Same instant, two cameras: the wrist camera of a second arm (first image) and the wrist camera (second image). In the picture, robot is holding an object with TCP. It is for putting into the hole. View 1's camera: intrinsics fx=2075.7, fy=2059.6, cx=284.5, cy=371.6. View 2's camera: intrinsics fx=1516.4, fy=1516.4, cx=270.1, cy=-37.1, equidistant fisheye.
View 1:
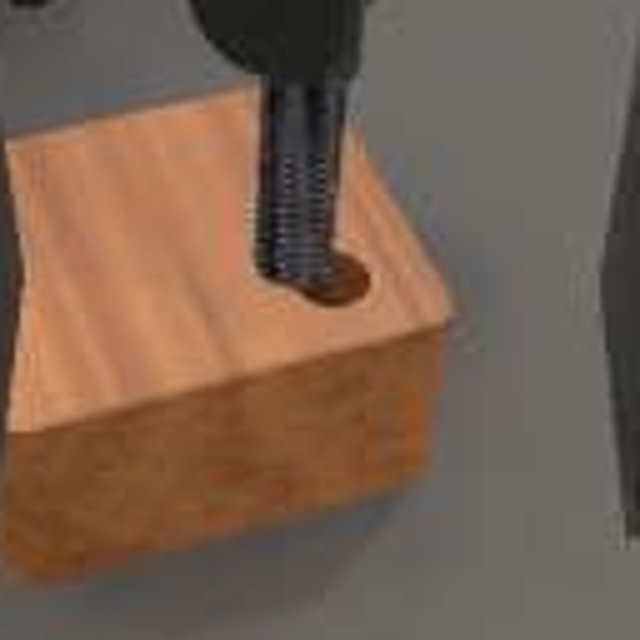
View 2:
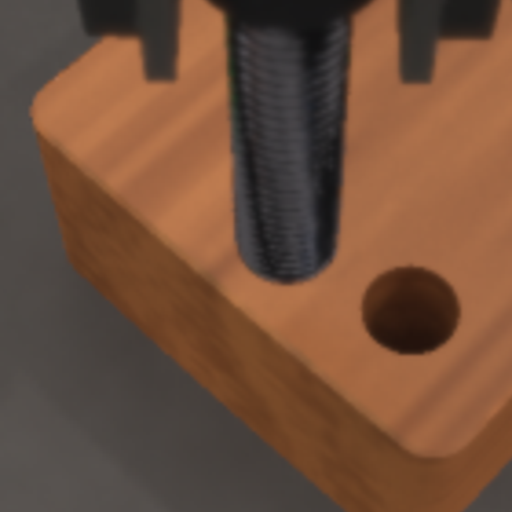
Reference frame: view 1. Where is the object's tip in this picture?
[292, 262]

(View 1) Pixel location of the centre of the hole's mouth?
[331, 278]

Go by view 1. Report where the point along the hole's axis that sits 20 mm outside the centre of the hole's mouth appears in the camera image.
[341, 169]

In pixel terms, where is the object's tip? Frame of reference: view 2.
[286, 241]

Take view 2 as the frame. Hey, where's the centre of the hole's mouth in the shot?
[410, 310]

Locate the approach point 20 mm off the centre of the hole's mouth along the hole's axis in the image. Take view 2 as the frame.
[426, 217]

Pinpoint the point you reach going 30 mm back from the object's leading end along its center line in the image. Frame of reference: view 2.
[288, 61]

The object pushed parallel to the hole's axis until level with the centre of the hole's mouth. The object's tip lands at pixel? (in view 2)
[286, 307]

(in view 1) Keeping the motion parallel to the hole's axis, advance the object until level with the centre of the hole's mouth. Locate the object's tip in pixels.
[286, 342]

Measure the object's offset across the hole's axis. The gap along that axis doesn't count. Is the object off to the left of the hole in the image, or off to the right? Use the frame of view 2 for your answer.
It's off to the left.

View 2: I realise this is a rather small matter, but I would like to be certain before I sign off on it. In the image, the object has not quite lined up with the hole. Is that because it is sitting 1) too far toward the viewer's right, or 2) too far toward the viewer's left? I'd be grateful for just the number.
2

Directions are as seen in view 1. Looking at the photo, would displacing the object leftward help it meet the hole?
No

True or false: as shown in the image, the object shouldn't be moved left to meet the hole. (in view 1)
True
